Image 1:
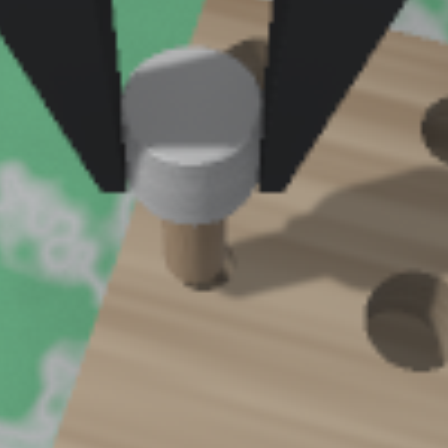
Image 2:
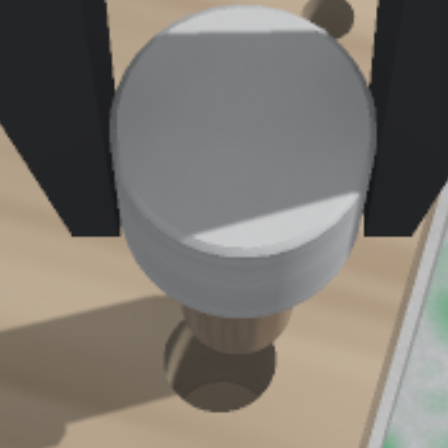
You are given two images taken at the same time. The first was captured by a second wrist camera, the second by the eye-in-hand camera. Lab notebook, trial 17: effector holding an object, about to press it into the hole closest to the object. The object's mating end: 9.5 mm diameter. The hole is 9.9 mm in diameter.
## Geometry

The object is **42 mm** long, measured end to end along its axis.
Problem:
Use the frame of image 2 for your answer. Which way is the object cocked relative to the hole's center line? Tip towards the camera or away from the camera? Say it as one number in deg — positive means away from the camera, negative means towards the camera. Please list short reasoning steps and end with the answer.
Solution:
Tip at (236, 304)
30 mm back along its center line: (241, 188)
If it were straight, that would be at (236, 149)
The difference has a component of 37.8 px towards the camera
At about 12.77 px/mm, that's 37.8 / 12.77 = 3.0 mm
Its tail end leans asin(3.0 / 30) = 6° that way, so its tip points away from the camera
So: 6

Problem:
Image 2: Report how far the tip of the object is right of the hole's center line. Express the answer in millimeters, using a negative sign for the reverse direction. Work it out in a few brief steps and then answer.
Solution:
Tip at (236, 304), hole at (219, 359)
Gap along the axis ≈ 7.3 mm
Pushed straight in, it lands at (237, 334)
Its miss has a component of 17.6 px right
Scale that way ≈ 11.37 px/mm
Offset = 17.6 / 11.37 = 1.5 mm
So: 1.5

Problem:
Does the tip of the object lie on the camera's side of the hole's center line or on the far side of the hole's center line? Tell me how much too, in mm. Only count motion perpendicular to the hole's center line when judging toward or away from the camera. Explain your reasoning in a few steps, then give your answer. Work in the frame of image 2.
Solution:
Image 2: tip at (236, 304), hole at (219, 359)
Image 1: tip at (195, 259), hole at (204, 262)
Let g be the gap along the axis, d the offset away from image 2's camera, and s the offset to the right in image 2
s ≈ 1.5 mm
In image 2 it looks 4.6 mm out along the axis: 0.34 g + 0.94 d - 0.01 s = 4.6
In image 1 it looks 0.5 mm out along the axis: 0.36 g - 0.93 d - 0.04 s = 0.5
Solving: g = 7.4 mm, d = 2.2 mm
So: 2.2 mm to the far side

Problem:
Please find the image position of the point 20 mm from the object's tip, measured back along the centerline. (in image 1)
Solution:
(193, 194)

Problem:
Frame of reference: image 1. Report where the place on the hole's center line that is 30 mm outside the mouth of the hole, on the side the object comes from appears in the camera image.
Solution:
(206, 183)

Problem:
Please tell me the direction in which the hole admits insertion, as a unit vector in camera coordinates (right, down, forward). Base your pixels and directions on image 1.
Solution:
[0.00, 0.35, 0.94]

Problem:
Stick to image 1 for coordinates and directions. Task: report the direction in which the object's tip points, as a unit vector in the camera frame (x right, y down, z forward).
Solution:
[0.01, 0.44, 0.90]

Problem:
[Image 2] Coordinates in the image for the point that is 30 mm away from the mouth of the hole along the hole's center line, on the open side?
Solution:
(216, 220)

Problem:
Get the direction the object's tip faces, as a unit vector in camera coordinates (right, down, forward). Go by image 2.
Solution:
[-0.01, 0.23, 0.97]

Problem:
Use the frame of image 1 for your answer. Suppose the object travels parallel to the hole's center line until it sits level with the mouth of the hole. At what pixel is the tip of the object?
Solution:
(195, 276)
